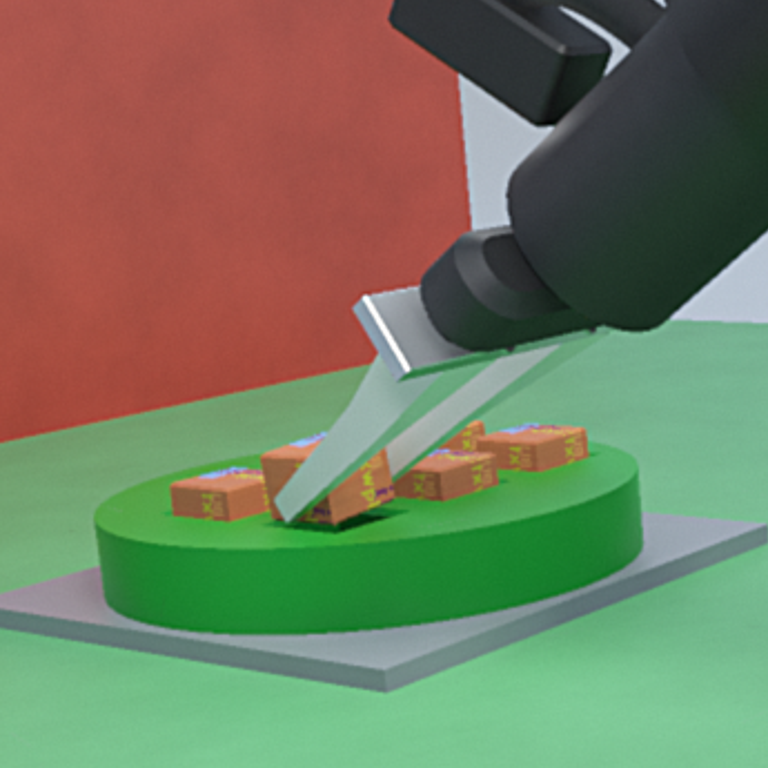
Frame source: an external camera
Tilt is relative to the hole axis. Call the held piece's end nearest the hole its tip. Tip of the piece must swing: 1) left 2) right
1
